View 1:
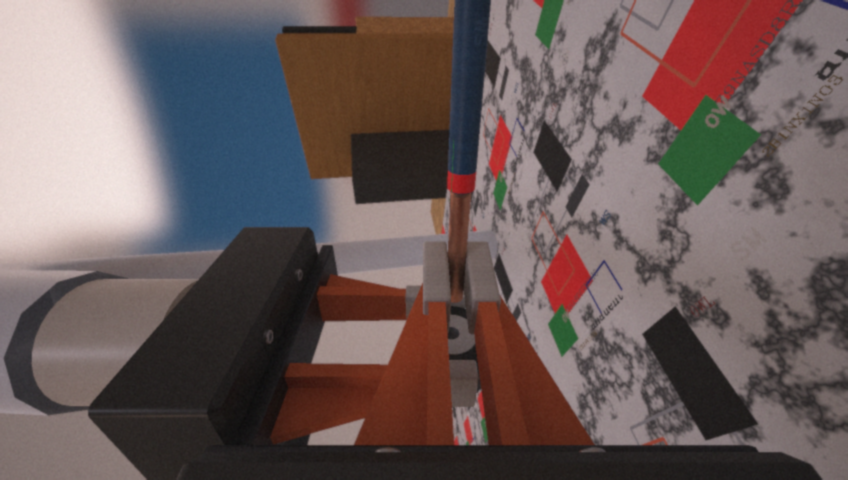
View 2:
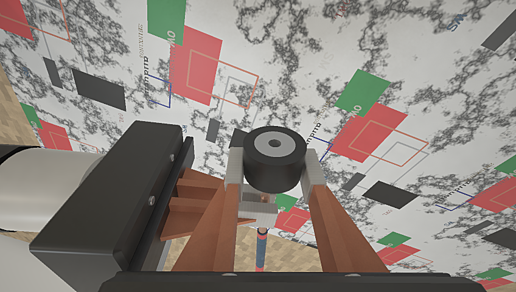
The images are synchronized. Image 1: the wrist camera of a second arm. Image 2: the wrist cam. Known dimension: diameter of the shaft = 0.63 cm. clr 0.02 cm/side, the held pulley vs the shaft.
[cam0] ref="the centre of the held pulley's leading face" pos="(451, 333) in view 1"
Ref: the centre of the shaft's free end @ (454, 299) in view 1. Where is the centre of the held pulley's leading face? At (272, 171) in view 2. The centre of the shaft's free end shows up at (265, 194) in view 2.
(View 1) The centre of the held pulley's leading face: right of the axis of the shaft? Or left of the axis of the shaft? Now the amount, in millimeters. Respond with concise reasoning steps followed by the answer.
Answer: Leading end at (451, 333), shaft at (454, 299)
Gap along the axis ≈ 21.1 mm
Pushed straight on, it lands at (453, 293)
Its miss has a component of 1.0 px left
Scale that way ≈ 2.7 px/mm
Offset = 1.0 / 2.7 = 0.4 mm
Answer: 0.4 mm left
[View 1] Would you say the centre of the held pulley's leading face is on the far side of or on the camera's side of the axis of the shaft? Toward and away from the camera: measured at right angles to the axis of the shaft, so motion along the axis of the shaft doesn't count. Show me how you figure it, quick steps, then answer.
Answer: View 1: leading end at (451, 333), shaft at (454, 299)
View 2: leading end at (272, 171), shaft at (265, 194)
Let g be the gap along the axis, d the offset away from view 1's camera, and s the offset to the right in view 1
s ≈ -0.4 mm
In view 1 it looks 13.7 mm out along the axis: 0.74 g - 0.67 d = 13.7
In view 2 it looks 2.9 mm across the axis (right is positive): 0.98 d - 0.2 s = 2.9
Solving: g = 21.1 mm, d = 2.9 mm
Answer: far side
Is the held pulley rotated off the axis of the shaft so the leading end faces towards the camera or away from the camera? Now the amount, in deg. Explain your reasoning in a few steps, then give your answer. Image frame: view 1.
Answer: Leading end at (451, 333)
10 mm back along its center line: (450, 349)
If it were straight, that would be at (450, 349)
The difference has a component of 0.0 px towards the camera
At about 1.89 px/mm, that's 0.0 / 1.89 = 0.0 mm
Its back end leans asin(0.0 / 10) = 0° that way
Answer: 0°
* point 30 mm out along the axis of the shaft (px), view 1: (450, 353)
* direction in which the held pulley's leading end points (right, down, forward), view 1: [0.00, -0.84, -0.54]
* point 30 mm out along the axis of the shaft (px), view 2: (267, 160)
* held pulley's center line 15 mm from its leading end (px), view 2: (273, 152)
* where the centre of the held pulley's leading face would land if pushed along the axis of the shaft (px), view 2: (269, 194)
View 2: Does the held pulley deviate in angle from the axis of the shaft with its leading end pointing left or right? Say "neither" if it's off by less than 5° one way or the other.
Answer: neither
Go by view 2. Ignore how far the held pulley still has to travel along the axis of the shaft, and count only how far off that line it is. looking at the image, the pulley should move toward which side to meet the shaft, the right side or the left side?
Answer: the left side
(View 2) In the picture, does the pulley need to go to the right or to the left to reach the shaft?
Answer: It needs to go to the left.
